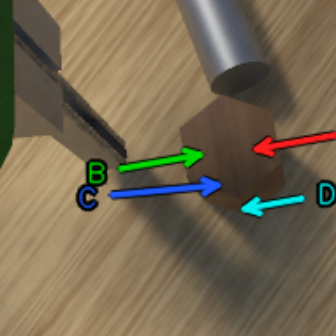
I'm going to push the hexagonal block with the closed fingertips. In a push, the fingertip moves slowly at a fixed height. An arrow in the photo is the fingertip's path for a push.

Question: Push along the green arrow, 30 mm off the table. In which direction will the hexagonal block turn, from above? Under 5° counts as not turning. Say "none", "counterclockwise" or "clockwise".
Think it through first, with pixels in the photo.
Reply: The push goes from [120, 168] to [199, 154].
In the photo, it goes mostly right.
The center of mass is at [235, 158]. Projected to the push's height, it's at [231, 149].
The push's line passes through the center of mass.
Pushing right, through the center of mass, slides it with almost no turn.
Answer: none
